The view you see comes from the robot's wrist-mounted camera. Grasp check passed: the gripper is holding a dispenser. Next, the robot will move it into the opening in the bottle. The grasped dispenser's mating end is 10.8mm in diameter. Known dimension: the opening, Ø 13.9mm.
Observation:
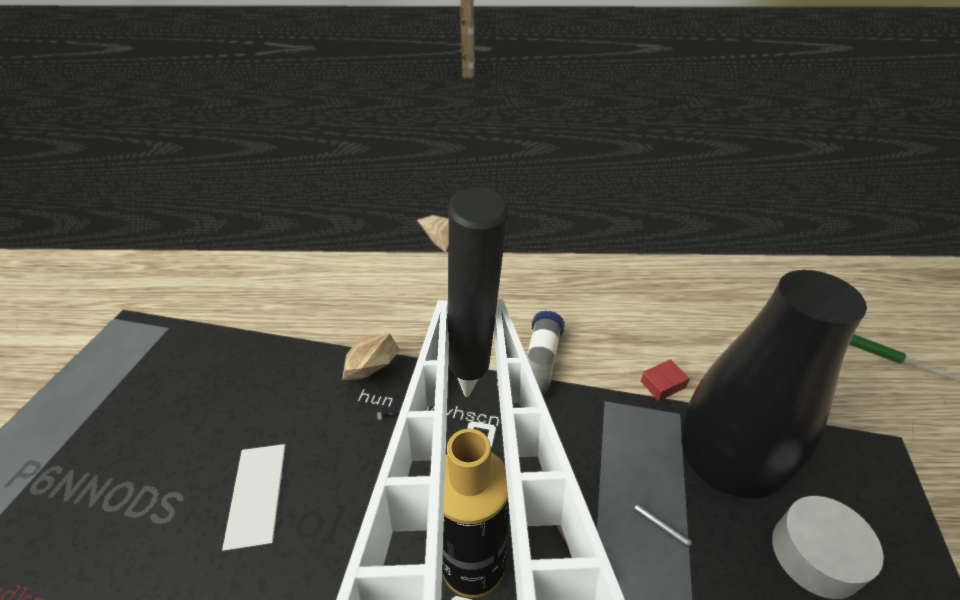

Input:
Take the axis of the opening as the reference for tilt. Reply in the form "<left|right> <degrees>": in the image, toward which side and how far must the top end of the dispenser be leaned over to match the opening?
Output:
left 3

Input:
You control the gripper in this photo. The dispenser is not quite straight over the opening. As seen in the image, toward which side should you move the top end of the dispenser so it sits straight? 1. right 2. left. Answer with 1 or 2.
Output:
2

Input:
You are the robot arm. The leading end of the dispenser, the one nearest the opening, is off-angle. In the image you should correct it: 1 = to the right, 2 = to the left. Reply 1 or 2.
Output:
1

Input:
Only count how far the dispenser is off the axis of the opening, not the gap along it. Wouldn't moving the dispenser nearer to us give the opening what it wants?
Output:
Yes

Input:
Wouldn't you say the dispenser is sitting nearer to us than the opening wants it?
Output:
No

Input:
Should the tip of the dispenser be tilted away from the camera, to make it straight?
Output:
No

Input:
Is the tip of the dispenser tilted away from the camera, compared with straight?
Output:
Yes

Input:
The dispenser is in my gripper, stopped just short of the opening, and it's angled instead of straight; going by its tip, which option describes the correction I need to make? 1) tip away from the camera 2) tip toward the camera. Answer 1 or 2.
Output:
2
